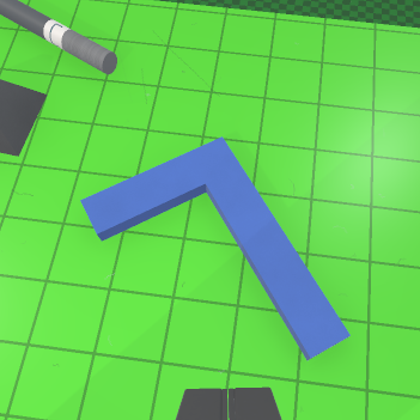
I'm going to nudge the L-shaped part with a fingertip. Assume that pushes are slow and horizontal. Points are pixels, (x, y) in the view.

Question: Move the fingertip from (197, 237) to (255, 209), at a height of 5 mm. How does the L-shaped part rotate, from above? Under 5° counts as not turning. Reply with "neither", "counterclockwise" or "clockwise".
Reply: neither
